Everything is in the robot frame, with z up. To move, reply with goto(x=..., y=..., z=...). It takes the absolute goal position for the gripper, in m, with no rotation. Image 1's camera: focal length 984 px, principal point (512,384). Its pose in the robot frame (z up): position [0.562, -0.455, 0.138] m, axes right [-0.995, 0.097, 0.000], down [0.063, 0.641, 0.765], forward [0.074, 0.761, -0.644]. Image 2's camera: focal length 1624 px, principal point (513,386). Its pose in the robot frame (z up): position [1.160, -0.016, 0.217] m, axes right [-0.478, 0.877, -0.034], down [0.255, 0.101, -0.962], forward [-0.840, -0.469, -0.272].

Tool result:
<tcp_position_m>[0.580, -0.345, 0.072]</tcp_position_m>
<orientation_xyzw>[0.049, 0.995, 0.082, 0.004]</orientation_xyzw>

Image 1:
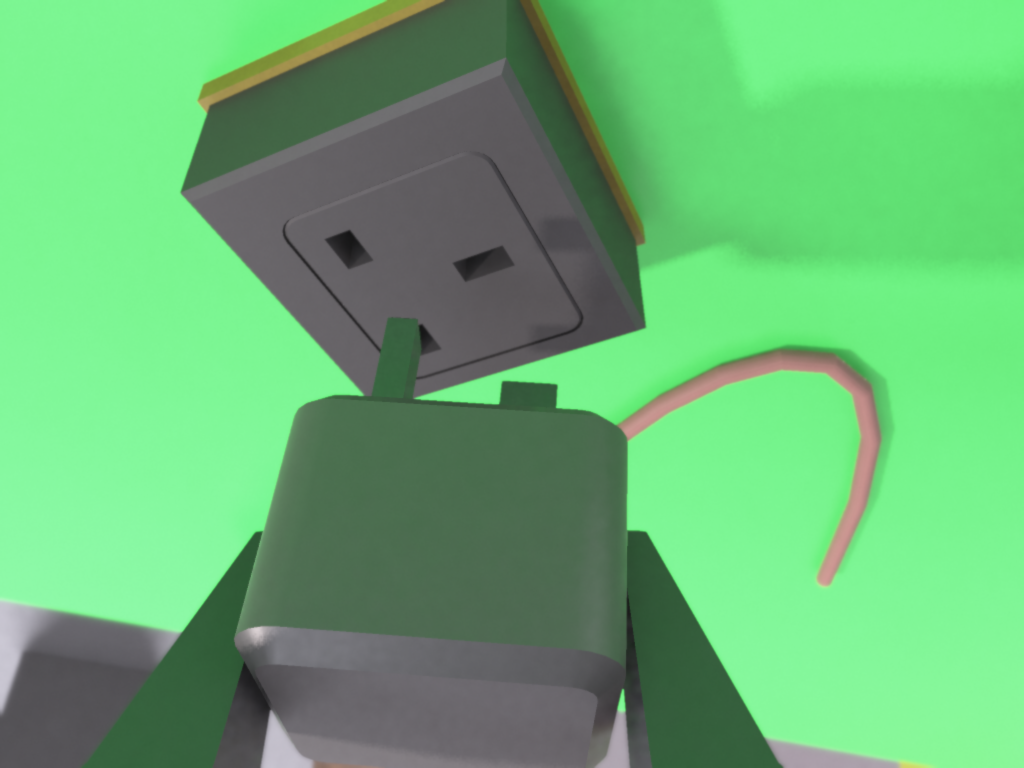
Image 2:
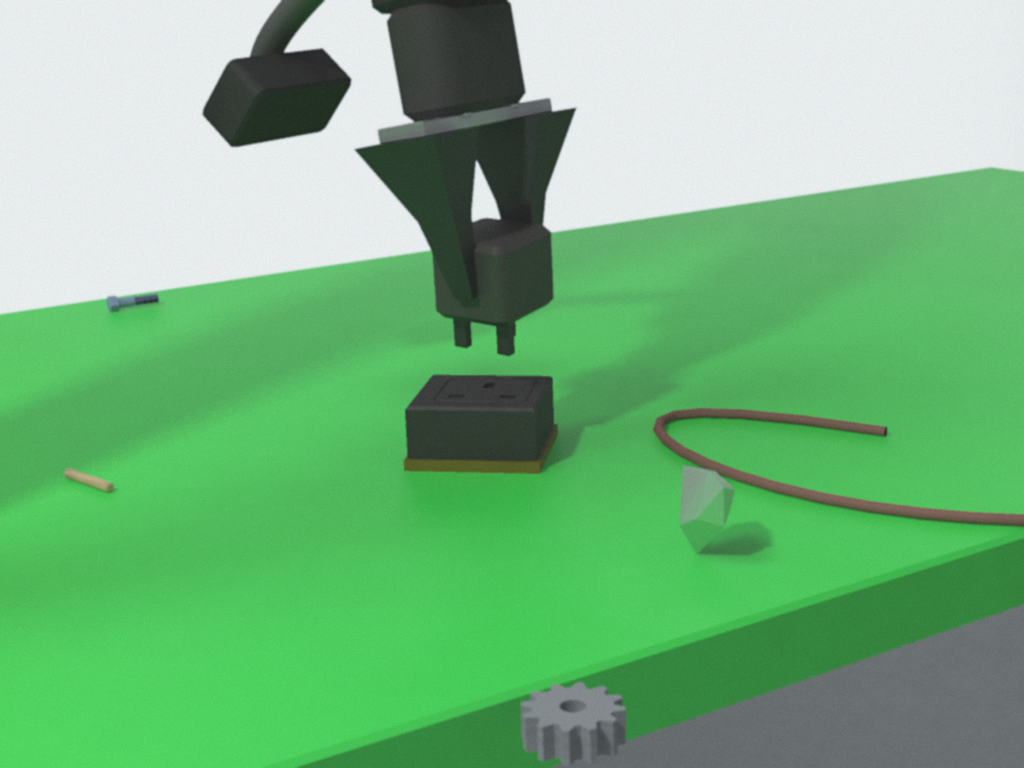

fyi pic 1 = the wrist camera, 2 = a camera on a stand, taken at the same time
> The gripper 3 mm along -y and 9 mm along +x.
goto(x=0.589, y=-0.348, z=0.072)
